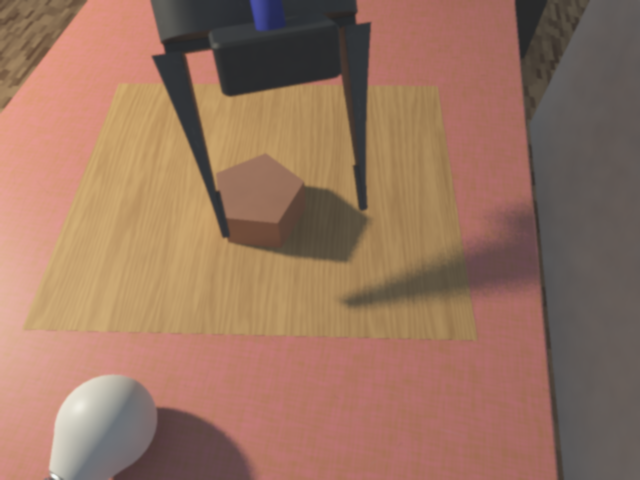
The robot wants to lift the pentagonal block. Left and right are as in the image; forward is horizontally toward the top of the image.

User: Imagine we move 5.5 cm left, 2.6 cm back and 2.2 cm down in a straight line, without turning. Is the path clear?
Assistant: Yes.
